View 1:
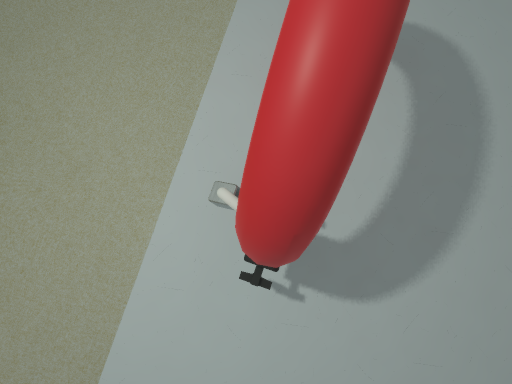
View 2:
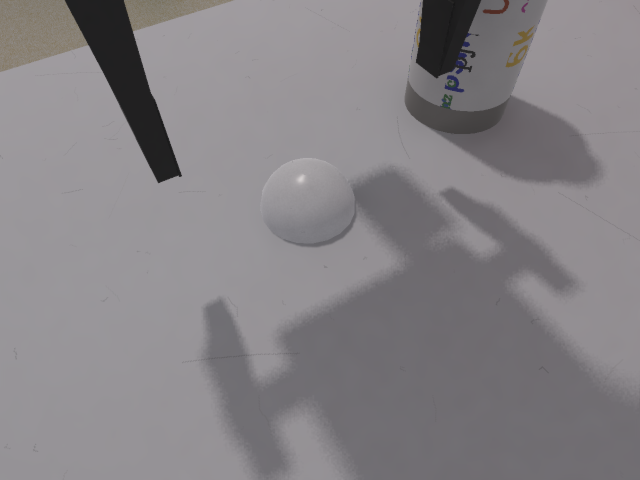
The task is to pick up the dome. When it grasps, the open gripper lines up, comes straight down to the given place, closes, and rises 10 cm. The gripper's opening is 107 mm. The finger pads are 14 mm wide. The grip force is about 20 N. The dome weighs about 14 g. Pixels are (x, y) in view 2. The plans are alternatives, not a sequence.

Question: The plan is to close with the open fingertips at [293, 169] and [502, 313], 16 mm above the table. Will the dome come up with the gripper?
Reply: No.

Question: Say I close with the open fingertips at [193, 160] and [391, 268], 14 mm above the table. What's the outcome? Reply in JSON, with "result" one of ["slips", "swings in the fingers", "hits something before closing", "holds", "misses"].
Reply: {"result": "slips"}

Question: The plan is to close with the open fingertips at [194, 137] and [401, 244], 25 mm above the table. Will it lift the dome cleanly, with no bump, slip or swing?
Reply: No

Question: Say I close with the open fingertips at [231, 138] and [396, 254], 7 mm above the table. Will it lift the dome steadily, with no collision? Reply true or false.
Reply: true
